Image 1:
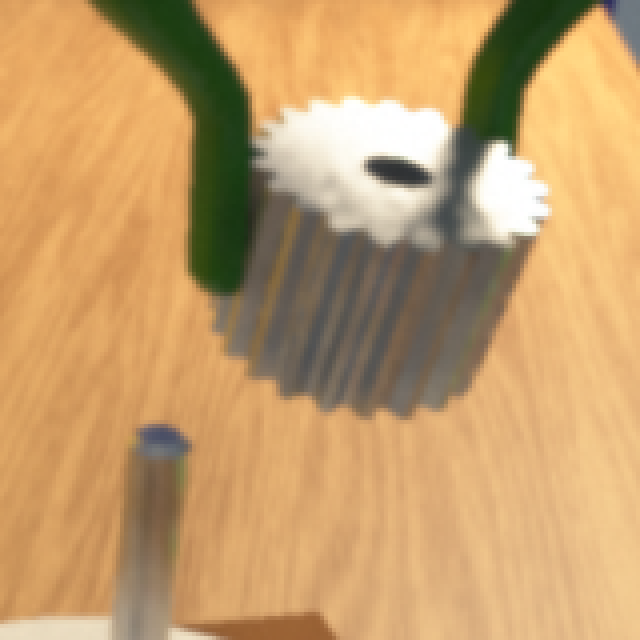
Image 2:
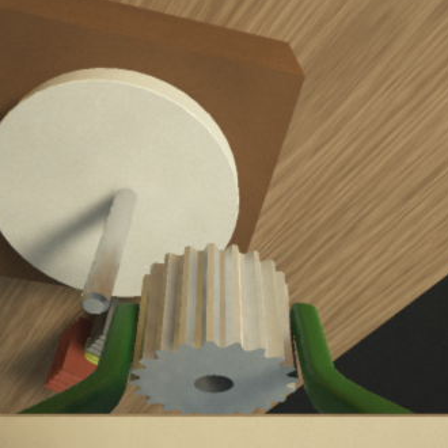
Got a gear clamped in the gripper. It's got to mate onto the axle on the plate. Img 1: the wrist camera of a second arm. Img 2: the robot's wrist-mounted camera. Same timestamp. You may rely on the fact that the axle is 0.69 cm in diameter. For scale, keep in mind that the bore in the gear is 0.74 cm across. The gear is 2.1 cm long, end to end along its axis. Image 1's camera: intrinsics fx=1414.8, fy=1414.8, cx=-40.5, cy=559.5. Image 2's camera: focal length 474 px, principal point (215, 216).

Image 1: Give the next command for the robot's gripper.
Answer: Swing the gear's back end 7° left and 10° to the far side, pivoting on its leading end. Move the gear 18.0 mm left and 22.9 mm to the near side. Then push it straight on.
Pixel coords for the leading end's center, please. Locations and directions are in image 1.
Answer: (341, 335)
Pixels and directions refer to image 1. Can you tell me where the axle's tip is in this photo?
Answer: (160, 434)
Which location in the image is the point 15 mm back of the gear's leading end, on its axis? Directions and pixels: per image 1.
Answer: (380, 220)
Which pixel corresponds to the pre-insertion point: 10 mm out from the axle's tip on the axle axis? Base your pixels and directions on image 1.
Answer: (169, 347)
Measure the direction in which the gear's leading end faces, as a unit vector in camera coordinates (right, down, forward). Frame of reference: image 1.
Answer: [-0.09, 0.71, 0.70]
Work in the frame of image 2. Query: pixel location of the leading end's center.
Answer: (214, 290)
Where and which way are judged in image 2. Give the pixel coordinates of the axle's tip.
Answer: (93, 306)
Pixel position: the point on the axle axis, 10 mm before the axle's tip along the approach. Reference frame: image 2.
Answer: (83, 339)
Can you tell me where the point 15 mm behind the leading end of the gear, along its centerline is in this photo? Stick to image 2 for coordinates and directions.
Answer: (214, 354)
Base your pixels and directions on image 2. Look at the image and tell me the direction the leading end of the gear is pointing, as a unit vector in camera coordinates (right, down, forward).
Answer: [0.00, -0.72, 0.70]
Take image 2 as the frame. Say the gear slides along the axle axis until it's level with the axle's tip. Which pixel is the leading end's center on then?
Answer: (214, 280)
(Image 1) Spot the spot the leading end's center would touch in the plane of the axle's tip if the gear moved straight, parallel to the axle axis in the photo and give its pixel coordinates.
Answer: (337, 361)
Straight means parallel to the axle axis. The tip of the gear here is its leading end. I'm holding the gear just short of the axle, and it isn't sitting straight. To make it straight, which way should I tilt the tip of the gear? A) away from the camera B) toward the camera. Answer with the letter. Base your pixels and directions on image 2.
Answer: A
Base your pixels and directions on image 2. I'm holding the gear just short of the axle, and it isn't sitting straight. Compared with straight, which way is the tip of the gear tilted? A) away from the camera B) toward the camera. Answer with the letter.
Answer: B
